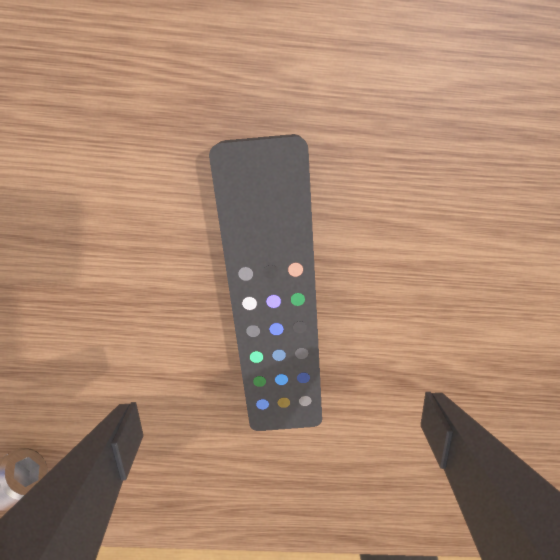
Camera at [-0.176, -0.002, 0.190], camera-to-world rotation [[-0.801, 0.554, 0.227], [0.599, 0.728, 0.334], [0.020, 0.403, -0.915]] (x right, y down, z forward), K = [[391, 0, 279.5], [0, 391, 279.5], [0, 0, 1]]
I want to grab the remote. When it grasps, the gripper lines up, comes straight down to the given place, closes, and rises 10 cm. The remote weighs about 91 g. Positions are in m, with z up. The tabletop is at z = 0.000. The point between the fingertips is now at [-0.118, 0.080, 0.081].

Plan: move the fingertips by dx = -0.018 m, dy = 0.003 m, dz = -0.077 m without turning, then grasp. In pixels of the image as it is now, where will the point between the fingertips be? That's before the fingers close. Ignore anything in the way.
[308, 297]

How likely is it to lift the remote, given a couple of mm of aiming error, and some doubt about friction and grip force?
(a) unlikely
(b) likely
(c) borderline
b
